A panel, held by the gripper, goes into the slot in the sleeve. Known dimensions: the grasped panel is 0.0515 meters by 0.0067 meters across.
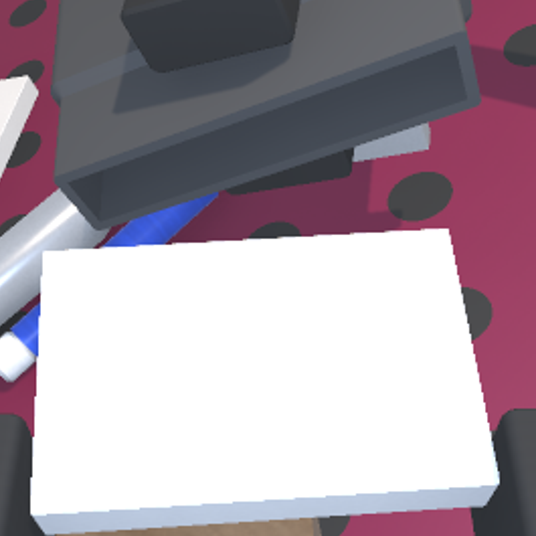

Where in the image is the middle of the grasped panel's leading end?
(247, 255)

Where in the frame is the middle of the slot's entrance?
(258, 142)

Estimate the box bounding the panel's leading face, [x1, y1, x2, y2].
[43, 227, 447, 282]

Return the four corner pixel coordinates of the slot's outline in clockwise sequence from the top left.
(67, 182), (455, 45), (467, 99), (99, 221)

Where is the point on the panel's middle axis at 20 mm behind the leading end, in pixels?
(257, 389)

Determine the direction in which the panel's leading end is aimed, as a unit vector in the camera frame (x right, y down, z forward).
[-0.07, -0.90, 0.43]

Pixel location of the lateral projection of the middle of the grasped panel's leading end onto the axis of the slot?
(263, 221)

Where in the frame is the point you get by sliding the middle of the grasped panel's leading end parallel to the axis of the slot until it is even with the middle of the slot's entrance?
(244, 178)

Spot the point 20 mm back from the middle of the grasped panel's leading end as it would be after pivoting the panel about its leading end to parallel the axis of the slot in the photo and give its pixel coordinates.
(253, 386)

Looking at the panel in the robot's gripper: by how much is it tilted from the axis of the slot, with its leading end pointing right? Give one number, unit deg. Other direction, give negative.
-1

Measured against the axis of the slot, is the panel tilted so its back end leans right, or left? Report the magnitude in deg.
1° right

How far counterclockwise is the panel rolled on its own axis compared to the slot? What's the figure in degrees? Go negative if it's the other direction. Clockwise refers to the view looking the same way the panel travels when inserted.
-22

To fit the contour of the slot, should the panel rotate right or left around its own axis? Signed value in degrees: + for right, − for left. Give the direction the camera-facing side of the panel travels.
-22

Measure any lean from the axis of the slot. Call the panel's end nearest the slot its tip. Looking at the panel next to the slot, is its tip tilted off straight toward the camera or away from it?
Its tip is tilted off toward the camera.

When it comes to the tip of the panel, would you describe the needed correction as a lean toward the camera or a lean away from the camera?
Away

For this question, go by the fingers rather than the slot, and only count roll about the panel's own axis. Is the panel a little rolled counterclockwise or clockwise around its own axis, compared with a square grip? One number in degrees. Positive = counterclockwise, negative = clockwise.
0

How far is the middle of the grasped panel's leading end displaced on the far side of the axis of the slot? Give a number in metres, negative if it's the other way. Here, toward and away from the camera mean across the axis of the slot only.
0.0062

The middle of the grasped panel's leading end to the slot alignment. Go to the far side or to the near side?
Near side
